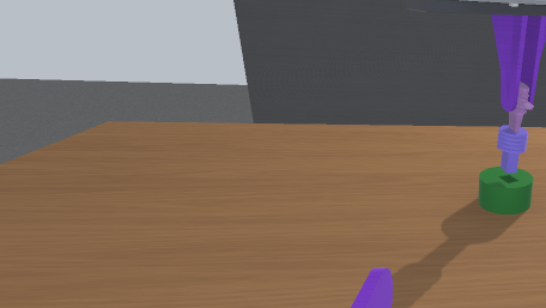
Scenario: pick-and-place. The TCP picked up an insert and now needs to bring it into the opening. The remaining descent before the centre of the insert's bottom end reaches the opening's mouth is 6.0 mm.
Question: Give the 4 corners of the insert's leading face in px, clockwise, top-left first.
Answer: [500, 167], [510, 166], [516, 173], [506, 173]
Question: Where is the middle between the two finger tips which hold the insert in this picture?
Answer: [516, 109]
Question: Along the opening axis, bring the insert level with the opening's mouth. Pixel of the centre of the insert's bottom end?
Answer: [507, 178]
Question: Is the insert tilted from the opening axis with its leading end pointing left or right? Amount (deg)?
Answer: 3.2° left
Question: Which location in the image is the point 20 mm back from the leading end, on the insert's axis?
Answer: [512, 141]
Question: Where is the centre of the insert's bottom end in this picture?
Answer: [508, 170]
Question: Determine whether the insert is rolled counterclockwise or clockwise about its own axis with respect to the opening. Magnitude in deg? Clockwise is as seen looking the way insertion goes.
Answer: Hard to tell from this view: probably between 18.0° clockwise and 18.0° counterclockwise. I'd look again from closer, or from another side.
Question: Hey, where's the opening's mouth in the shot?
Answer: [508, 178]
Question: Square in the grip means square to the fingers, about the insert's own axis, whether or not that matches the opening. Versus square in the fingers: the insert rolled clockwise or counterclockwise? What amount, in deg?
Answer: Unclear from this view: probably between 43.0° clockwise and 7.0° clockwise. I'd look again from closer, or from another side.
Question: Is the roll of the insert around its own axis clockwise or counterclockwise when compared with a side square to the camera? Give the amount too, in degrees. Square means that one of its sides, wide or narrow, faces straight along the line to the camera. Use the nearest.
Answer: Can't tell exactly from this view: probably between 1.0° clockwise and 35.0° counterclockwise. I'd look again from closer, or from another side.
